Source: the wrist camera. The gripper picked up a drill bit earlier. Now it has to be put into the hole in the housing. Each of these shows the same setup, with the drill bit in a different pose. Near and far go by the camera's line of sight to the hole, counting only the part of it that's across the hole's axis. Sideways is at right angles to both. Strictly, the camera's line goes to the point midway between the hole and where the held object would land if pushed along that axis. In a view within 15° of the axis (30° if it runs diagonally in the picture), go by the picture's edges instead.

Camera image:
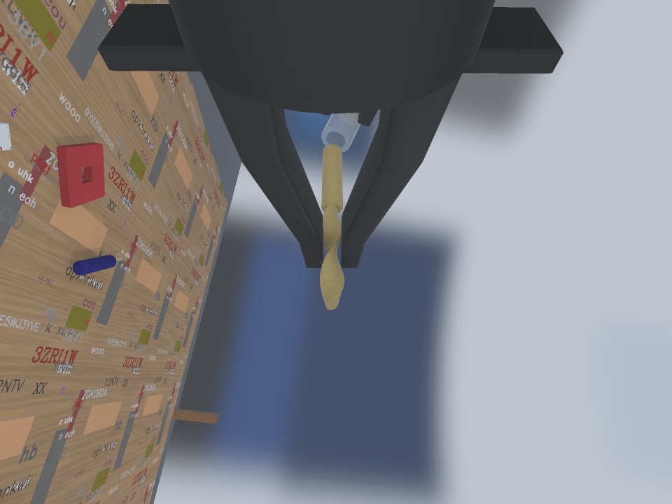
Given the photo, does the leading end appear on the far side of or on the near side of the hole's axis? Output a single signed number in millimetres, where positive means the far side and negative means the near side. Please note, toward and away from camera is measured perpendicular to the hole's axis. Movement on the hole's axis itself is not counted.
1.4
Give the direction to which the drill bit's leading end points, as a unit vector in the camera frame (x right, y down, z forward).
[-0.01, -0.85, 0.53]

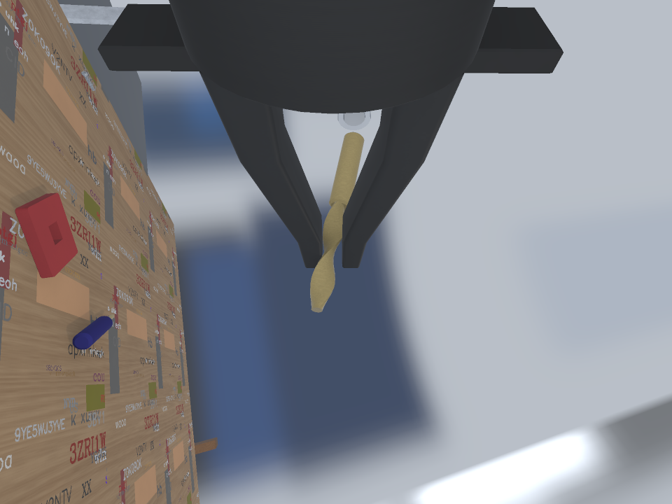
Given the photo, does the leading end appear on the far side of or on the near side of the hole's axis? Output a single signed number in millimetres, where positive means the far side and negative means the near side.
5.1
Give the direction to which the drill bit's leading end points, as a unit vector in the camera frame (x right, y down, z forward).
[0.19, -0.91, 0.36]

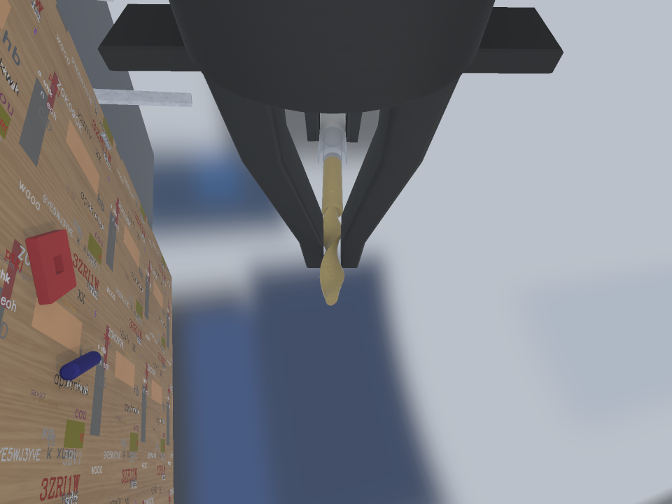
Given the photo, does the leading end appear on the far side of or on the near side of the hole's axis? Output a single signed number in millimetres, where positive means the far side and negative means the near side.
-4.9
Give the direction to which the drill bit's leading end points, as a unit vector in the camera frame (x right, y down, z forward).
[0.00, -0.76, 0.65]

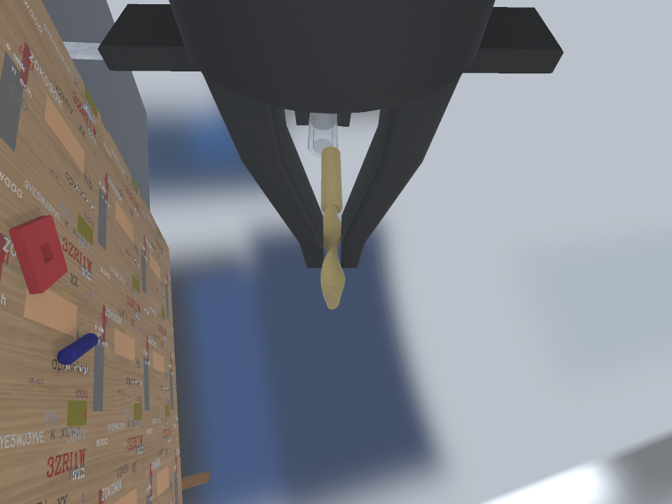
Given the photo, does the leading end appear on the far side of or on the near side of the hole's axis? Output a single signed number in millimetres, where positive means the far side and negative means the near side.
-2.7
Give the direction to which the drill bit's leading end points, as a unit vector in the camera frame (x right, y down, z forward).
[-0.02, -0.83, 0.55]

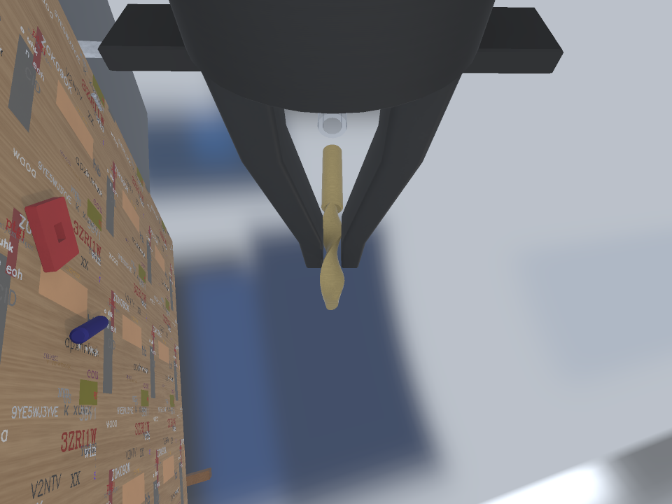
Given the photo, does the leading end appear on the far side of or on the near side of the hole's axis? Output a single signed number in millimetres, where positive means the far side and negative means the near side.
0.0
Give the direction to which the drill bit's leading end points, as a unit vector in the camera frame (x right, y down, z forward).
[-0.01, -0.85, 0.53]

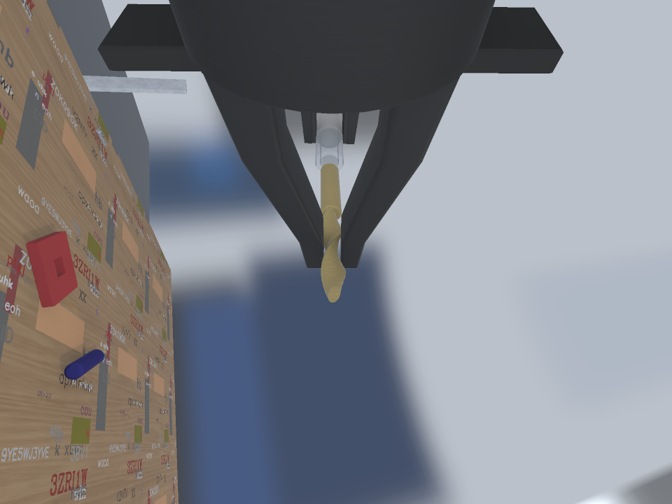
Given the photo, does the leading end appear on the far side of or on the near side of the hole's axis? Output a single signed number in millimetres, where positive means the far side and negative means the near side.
-1.5
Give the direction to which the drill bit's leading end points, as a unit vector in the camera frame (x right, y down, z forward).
[-0.03, -0.71, 0.71]

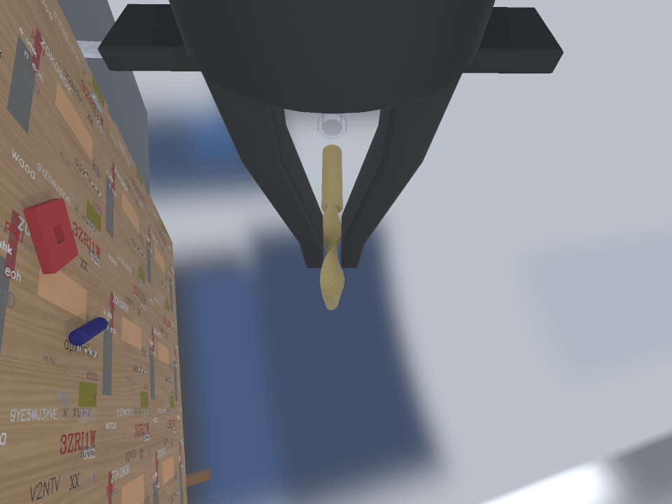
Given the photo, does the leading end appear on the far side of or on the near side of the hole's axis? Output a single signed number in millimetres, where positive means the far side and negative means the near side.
0.0
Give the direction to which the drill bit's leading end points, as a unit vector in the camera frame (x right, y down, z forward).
[-0.01, -0.85, 0.53]

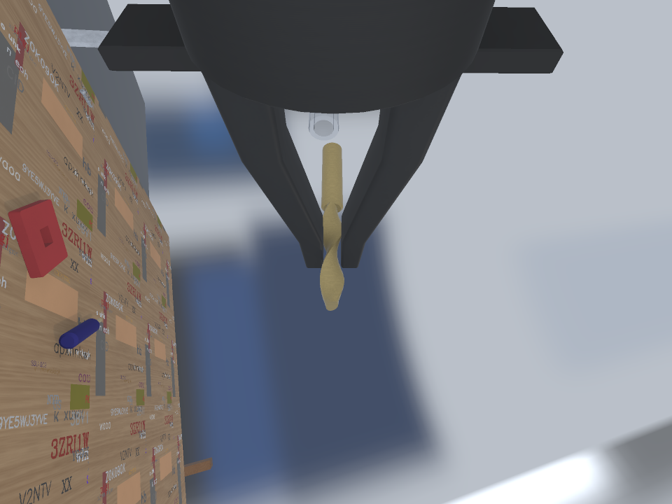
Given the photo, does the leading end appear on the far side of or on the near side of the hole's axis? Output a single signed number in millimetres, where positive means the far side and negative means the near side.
1.4
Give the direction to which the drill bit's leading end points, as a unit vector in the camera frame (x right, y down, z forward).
[0.00, -0.86, 0.51]
